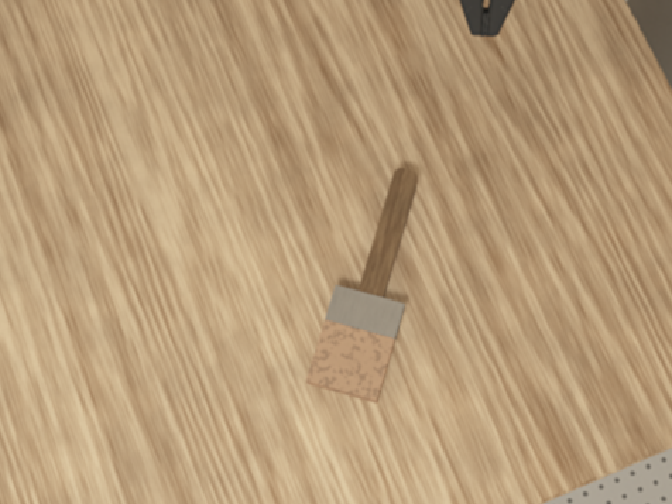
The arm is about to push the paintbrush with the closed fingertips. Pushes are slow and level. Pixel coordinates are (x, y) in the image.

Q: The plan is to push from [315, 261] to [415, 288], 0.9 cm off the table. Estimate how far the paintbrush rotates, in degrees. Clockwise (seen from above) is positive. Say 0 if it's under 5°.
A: 36
